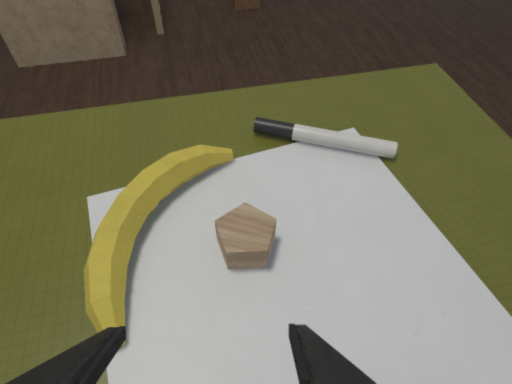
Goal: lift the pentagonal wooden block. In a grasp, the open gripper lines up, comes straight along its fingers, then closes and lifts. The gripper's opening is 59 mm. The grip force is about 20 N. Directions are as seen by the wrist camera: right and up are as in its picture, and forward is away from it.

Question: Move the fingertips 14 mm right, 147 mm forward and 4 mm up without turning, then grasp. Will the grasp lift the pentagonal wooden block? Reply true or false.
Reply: true
